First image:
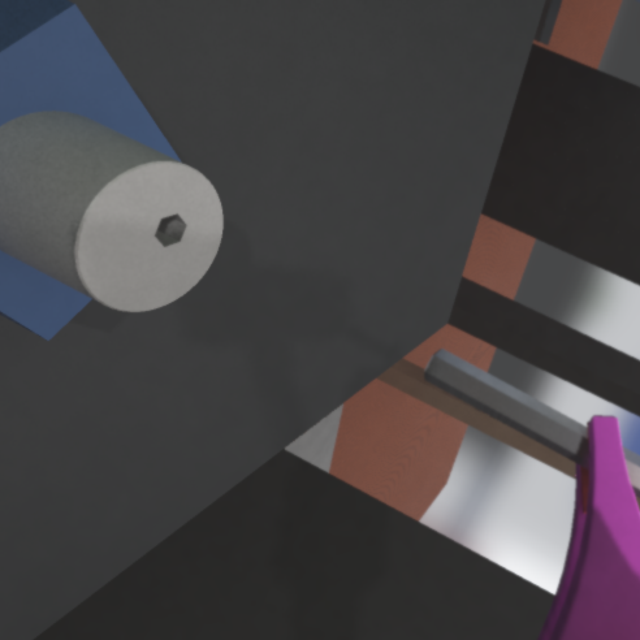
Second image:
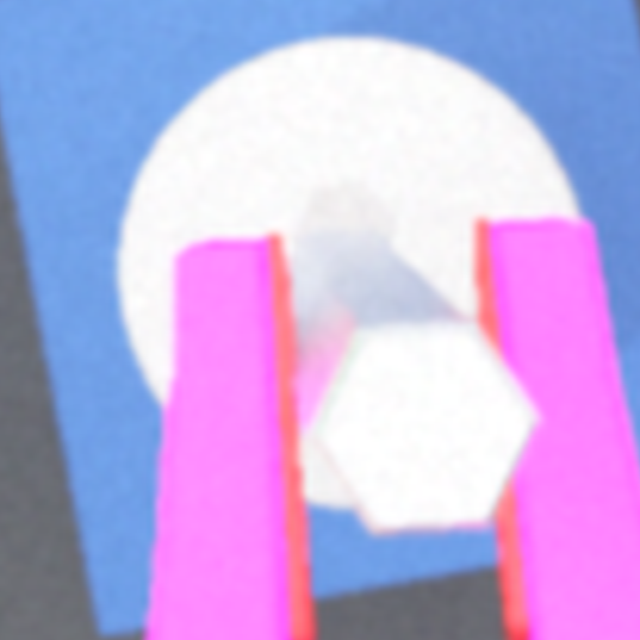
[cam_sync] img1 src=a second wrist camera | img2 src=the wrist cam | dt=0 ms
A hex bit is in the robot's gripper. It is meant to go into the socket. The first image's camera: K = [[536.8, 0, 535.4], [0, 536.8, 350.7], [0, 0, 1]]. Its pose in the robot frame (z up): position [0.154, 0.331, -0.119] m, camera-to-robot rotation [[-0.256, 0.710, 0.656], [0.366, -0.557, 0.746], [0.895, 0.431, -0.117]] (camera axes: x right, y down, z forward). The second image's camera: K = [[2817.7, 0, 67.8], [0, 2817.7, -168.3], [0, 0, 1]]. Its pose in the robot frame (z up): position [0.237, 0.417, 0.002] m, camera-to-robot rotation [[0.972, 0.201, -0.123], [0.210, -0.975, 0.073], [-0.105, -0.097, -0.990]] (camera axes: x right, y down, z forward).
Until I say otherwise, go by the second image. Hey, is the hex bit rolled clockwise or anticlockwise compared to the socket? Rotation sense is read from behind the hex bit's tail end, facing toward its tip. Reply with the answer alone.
Clockwise
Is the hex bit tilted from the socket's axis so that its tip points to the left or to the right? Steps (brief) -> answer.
Tip at x=342, y=292
50 mm back along its center line: x=406, y=397
If it were straight, that would be at x=330, y=381
The difference has a component of 76.0 px to the right
At about 27.83 px/mm, that's 76.0 / 27.83 = 2.7 mm
Its tail end leans asin(2.7 / 50) = 3° that way, so its tip points to the left
So: Left
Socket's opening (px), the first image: x=171, y=230
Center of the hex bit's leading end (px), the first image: x=431, y=363
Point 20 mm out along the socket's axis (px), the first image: x=243, y=266
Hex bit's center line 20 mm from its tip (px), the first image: x=513, y=407
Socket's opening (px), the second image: x=345, y=228
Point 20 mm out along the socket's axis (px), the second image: x=343, y=239
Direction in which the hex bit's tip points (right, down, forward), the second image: [0.05, 0.09, 1.00]
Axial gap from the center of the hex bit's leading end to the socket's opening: 68.8 mm
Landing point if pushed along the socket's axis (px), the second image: x=350, y=235
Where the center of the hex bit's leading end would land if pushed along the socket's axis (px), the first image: x=169, y=233
